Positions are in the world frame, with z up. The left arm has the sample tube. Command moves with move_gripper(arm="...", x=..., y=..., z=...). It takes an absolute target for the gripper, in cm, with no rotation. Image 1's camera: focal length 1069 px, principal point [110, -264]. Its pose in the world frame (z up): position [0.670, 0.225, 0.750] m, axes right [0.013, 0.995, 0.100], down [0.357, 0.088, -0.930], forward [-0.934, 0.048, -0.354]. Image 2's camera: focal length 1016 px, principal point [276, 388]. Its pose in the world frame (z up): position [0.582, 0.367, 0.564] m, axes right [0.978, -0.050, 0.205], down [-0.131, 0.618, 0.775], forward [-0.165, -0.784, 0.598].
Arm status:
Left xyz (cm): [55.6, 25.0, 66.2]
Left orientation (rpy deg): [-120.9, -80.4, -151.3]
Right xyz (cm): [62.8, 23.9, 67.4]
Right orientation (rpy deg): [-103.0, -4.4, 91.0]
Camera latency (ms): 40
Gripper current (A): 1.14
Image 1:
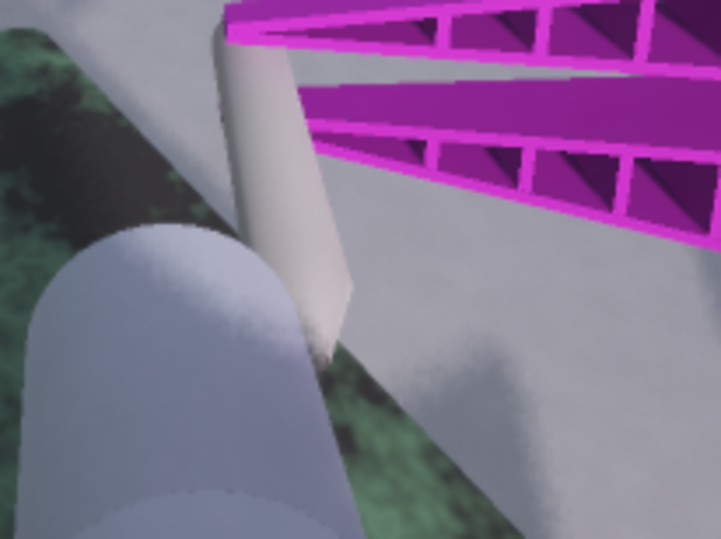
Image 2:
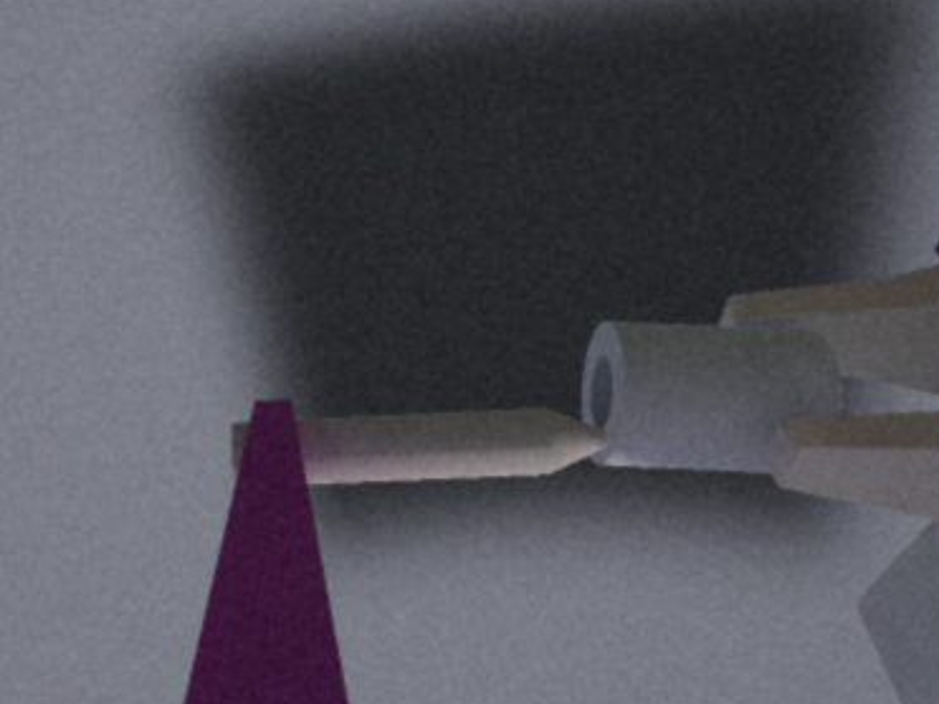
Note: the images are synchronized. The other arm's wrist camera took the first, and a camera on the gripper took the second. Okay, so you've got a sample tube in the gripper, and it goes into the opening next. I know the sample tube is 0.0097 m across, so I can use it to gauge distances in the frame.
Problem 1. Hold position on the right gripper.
move_gripper(arm="right", x=62.8, y=23.9, z=67.4)
